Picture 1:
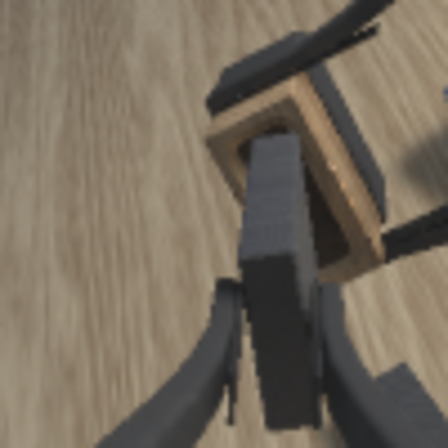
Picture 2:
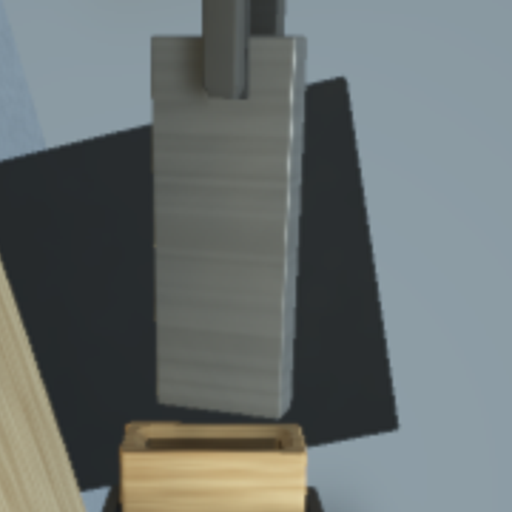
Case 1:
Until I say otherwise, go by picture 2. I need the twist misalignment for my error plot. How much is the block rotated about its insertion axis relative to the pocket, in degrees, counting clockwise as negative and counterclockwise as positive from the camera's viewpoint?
-19.5°
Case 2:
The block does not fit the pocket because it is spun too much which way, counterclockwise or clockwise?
clockwise
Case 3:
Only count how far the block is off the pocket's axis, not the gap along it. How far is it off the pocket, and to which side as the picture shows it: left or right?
2 mm to the right
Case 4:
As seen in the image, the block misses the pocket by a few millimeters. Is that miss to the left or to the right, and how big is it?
To the right, 2 mm
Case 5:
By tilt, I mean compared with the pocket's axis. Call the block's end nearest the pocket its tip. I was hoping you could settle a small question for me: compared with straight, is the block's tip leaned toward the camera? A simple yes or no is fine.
No
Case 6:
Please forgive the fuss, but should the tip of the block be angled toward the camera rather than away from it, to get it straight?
Yes
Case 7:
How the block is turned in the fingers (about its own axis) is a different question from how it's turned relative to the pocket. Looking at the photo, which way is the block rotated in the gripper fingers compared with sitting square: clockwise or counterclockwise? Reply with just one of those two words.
counterclockwise
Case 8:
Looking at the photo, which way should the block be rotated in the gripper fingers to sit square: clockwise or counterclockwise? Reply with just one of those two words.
clockwise
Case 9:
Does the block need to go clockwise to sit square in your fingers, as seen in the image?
Yes
